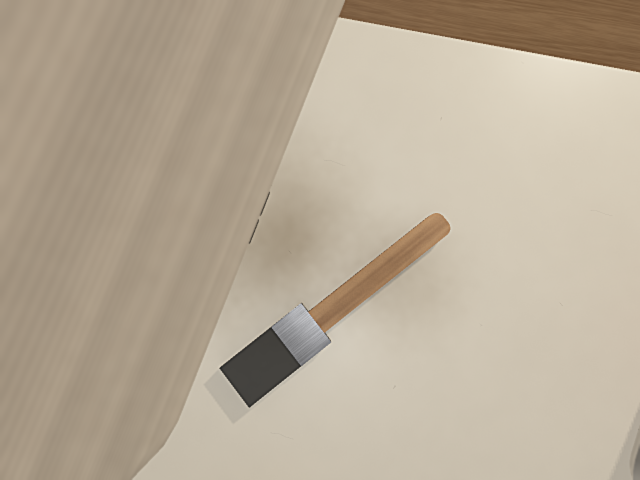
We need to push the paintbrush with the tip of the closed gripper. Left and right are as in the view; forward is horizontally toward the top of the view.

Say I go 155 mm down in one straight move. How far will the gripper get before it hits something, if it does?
All the way
